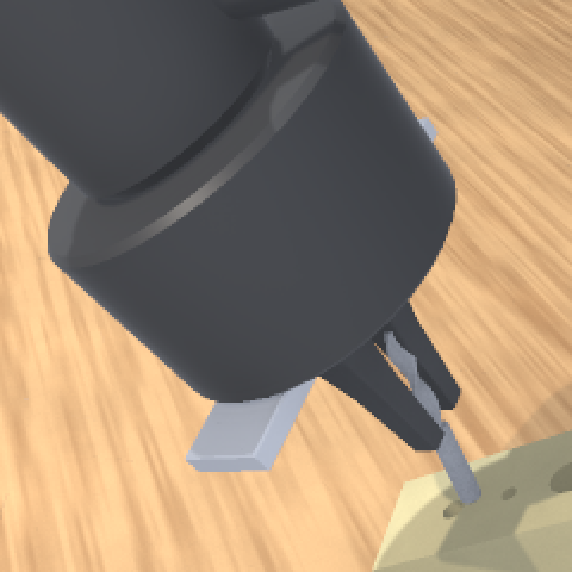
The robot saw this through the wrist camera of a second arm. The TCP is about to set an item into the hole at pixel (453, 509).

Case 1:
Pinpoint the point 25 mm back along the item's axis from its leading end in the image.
(441, 436)
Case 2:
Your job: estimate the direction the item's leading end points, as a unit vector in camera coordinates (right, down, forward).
[0.40, 0.73, 0.55]
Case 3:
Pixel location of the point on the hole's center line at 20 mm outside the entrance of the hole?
(419, 465)
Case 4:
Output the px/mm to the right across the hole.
3.2
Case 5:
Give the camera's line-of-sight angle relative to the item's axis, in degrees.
52.7
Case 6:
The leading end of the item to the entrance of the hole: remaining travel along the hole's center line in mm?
3.9 mm
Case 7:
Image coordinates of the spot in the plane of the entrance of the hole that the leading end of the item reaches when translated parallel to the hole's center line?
(478, 505)
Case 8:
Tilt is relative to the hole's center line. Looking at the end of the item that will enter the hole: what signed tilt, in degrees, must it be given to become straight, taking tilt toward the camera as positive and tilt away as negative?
5.6°
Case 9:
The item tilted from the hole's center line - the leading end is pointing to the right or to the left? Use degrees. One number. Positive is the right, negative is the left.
-7.9
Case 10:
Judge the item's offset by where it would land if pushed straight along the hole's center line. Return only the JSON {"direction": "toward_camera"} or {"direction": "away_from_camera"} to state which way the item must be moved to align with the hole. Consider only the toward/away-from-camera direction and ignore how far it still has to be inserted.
{"direction": "away_from_camera"}
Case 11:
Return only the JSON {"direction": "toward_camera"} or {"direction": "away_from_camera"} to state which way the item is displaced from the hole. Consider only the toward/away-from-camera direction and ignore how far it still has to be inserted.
{"direction": "toward_camera"}
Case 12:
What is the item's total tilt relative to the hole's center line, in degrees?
9.6
